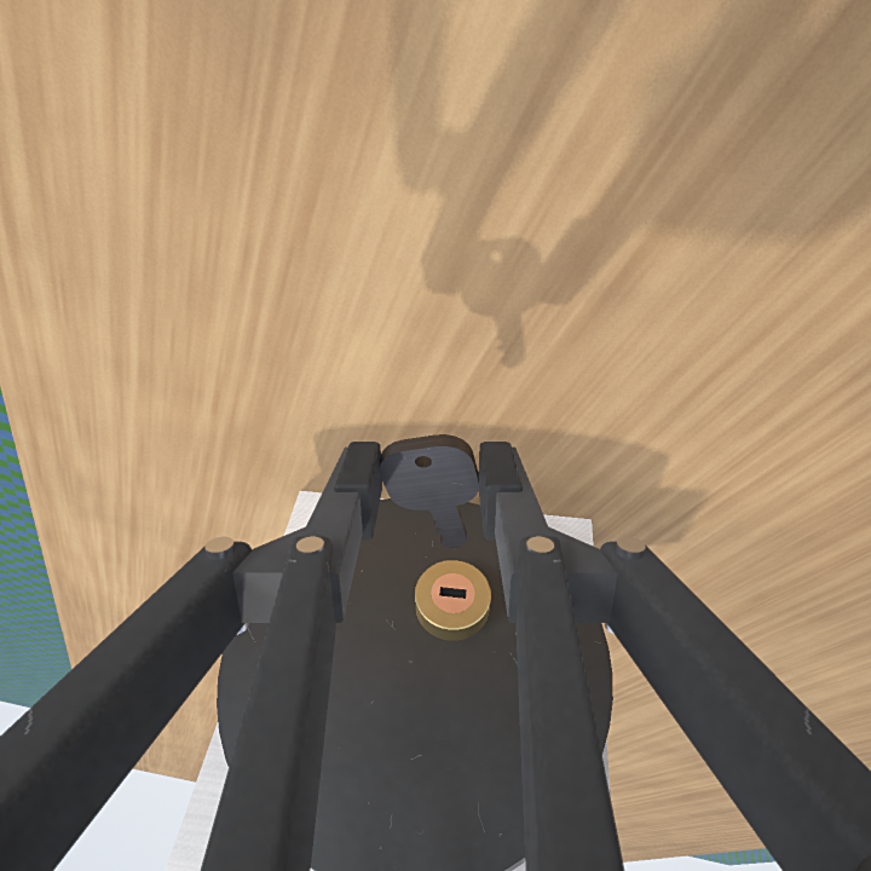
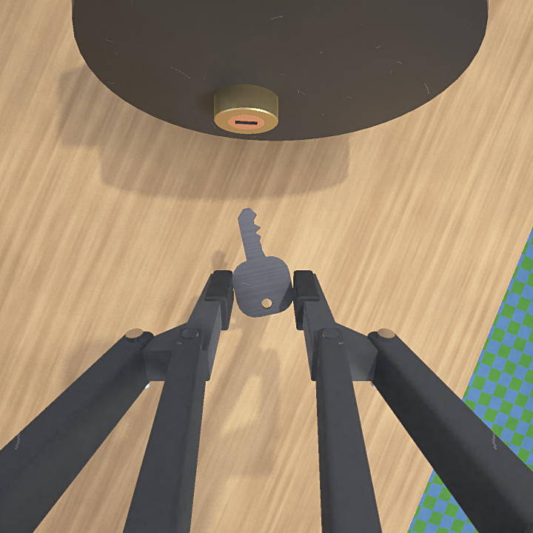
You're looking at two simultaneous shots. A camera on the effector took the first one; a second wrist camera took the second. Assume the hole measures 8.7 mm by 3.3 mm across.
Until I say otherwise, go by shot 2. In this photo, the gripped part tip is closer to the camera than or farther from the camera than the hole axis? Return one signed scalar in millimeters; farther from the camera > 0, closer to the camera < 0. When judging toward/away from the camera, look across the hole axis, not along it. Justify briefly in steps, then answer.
Shot 2: tip at (246, 208), hole at (246, 122)
Shot 1: tip at (454, 544), hole at (453, 592)
Let g be the gap along the axis, d the offset away from shot 2's camera, and s the offset to the right in shot 2
s ≈ 0.1 mm
In shot 2 it looks 30.5 mm out along the axis: 0.93 g + 0.36 d = 30.5
In shot 1 it looks 13.2 mm out along the axis: 0.46 g + 0.89 d + 0.01 s = 13.2
Solving: g = 33.8 mm, d = -2.7 mm
Answer: -2.7
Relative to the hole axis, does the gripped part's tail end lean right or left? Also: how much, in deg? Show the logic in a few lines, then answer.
Tip at (246, 208)
30 mm back along its center line: (262, 284)
If it were straight, that would be at (246, 286)
The difference has a component of 16.4 px right
At about 2.56 px/mm, that's 16.4 / 2.56 = 6.4 mm
Its tail end leans asin(6.4 / 30) = 12° that way, so its tip points left
Answer: Right, 12°
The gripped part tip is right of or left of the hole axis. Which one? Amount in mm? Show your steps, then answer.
Tip at (246, 208), hole at (246, 122)
Gap along the axis ≈ 33.8 mm
Pushed straight in, it lands at (246, 119)
Its miss has a component of 0.2 px right
Scale that way ≈ 2.59 px/mm
Offset = 0.2 / 2.59 = 0.1 mm
Answer: Right, 0.1 mm
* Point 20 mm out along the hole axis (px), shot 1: (454, 560)
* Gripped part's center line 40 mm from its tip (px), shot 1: (421, 449)
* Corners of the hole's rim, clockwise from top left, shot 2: (235, 120), (257, 121), (257, 124), (234, 123)
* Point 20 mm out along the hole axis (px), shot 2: (246, 174)
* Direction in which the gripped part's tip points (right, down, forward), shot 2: [-0.21, -0.98, -0.06]
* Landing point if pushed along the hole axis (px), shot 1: (452, 600)
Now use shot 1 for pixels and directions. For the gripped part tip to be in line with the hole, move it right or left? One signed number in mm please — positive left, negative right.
-0.1
